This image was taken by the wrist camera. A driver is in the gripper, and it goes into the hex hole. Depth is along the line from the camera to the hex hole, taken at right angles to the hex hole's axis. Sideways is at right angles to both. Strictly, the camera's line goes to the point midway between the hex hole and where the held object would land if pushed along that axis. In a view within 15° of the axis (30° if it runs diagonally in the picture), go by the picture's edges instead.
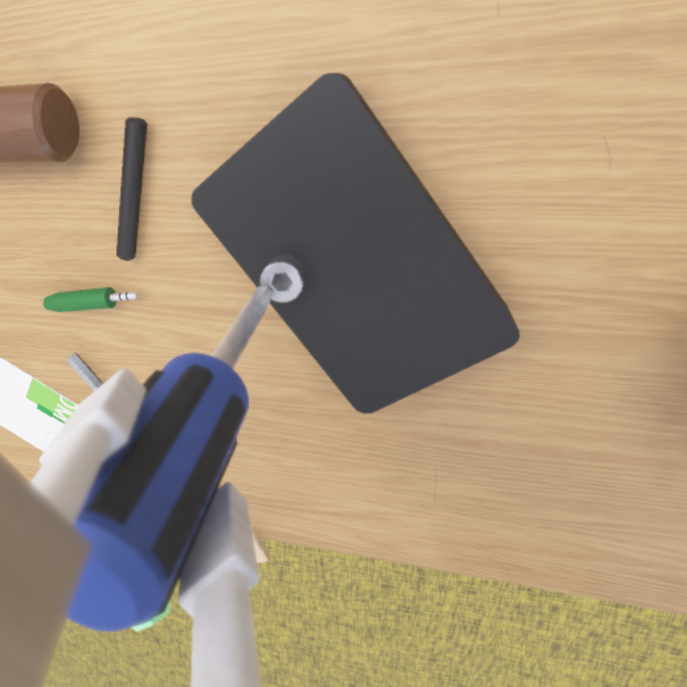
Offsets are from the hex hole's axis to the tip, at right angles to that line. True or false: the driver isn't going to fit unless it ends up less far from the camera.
True

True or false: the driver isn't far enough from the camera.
False

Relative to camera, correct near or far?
Near

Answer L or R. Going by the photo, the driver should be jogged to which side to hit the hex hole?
R
